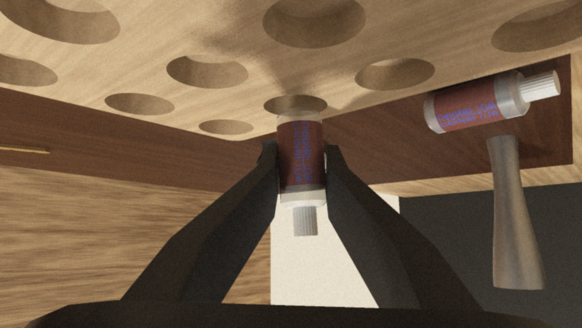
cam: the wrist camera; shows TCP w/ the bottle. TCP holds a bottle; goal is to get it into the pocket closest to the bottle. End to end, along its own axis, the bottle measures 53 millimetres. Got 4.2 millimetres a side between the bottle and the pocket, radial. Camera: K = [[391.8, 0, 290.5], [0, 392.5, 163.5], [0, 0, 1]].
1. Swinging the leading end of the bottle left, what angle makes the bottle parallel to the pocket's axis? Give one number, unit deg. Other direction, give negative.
-2
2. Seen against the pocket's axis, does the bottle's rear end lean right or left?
Right
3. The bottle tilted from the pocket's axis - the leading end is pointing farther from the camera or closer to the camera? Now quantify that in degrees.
0°
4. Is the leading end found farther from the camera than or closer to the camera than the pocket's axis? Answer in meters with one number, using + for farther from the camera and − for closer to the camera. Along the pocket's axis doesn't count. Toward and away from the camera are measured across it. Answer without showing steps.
0.0000
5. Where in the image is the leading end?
x=298, y=113
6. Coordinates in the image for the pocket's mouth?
x=295, y=106
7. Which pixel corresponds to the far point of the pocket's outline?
x=295, y=116
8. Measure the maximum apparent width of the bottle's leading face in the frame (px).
36 px
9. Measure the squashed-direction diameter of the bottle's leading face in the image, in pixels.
11 px
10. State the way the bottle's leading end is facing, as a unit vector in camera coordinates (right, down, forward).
[-0.06, -0.98, 0.19]
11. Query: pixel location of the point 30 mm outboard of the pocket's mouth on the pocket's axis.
x=296, y=172
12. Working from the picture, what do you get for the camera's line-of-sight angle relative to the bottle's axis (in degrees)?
72°
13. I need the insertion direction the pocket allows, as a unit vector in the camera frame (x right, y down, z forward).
[-0.01, -0.98, 0.20]
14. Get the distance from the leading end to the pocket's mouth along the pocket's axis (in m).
0.0034 m
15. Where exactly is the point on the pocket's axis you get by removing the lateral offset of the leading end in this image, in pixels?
x=295, y=113
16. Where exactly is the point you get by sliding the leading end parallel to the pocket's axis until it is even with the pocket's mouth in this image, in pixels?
x=298, y=106
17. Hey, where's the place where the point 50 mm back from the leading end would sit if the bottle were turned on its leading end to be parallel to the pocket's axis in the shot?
x=300, y=227
